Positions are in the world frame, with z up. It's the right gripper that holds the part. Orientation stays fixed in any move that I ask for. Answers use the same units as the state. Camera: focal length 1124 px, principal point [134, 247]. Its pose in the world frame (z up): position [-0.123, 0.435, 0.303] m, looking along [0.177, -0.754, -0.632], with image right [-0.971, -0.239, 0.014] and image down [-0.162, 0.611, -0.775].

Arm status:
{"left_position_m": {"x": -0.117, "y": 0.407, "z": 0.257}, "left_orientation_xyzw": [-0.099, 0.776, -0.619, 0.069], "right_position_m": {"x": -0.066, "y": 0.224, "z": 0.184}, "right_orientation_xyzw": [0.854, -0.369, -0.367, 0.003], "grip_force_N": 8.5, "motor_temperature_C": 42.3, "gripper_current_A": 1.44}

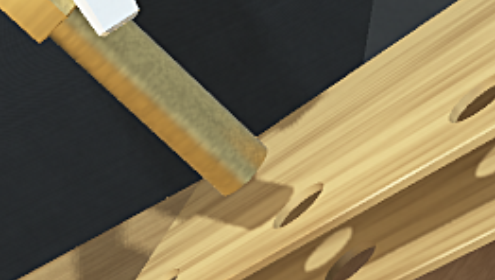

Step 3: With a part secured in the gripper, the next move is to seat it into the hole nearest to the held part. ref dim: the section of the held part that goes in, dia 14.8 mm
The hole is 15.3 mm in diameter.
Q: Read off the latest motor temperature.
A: 42.3 C

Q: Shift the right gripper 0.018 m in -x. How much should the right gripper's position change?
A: {"x": -0.018, "y": 0.000, "z": 0.000}
